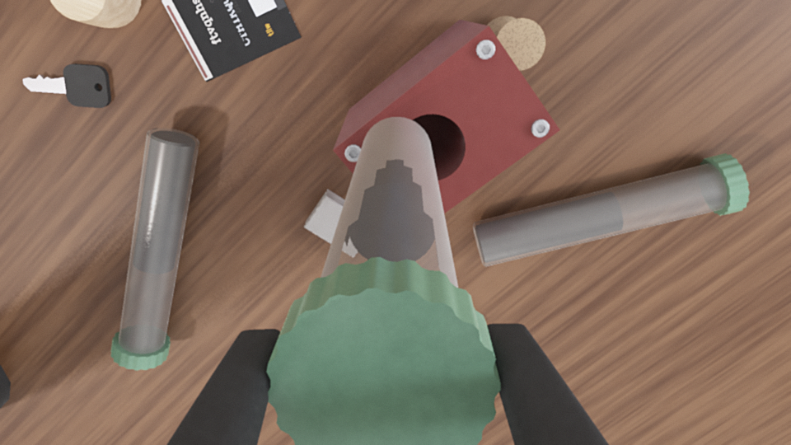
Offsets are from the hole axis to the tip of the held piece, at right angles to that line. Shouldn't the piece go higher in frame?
No
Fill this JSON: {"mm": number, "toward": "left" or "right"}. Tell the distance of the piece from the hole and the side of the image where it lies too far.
{"mm": 13, "toward": "left"}
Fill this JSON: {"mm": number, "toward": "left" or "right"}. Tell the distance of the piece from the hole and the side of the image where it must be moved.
{"mm": 13, "toward": "right"}
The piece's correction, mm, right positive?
13 mm
